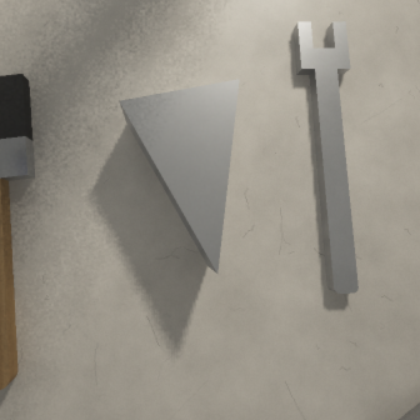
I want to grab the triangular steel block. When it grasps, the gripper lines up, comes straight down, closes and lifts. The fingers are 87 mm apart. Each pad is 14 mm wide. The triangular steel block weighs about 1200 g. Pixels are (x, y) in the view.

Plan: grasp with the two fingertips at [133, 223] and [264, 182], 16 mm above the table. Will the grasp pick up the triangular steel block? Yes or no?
No
